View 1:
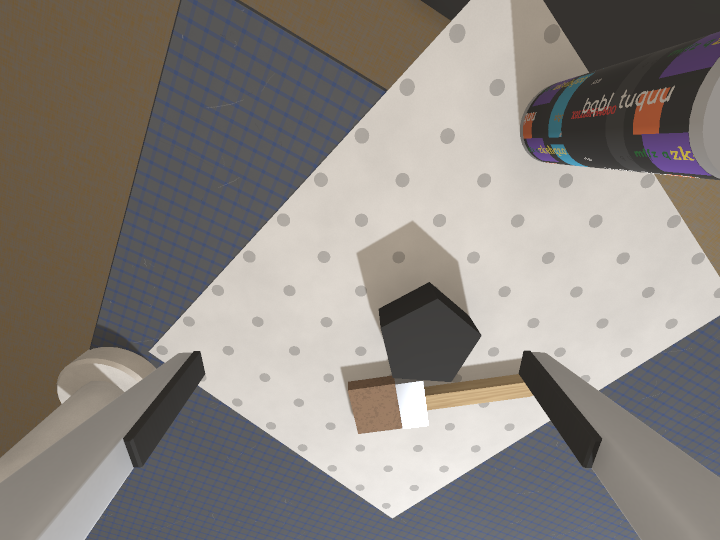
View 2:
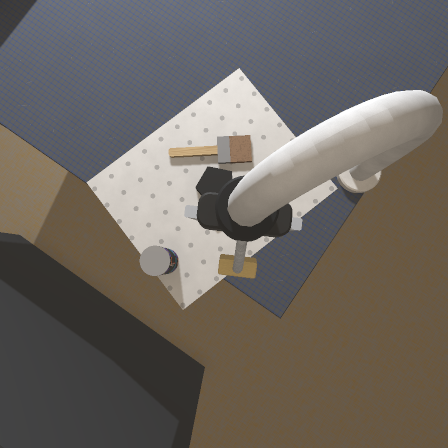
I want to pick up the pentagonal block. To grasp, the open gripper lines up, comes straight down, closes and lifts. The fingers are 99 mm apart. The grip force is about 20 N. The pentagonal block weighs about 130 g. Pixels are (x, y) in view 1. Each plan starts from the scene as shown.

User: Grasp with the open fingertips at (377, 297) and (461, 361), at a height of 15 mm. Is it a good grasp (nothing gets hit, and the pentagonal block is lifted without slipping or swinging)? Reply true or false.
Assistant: true

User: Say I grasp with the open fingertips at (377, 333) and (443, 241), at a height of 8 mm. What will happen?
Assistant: A finger catches its edge, and pushes it aside.

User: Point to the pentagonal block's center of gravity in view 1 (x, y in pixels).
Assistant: (425, 334)

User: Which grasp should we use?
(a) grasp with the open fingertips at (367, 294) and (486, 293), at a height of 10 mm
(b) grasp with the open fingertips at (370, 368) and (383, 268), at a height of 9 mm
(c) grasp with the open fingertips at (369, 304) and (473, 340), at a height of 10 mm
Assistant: (c)

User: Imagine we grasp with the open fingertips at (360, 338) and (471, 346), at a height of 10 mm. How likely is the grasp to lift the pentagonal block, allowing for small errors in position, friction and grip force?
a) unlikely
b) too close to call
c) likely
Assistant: c

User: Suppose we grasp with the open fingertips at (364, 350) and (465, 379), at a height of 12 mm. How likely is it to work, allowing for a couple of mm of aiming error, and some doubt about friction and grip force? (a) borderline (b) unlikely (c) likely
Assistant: a

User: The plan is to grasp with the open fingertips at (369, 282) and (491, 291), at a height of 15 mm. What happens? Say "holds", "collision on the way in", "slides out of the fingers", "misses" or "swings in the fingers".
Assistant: slides out of the fingers

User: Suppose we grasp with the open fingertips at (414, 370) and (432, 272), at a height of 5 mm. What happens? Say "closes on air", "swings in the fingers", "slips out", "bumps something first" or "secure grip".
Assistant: bumps something first
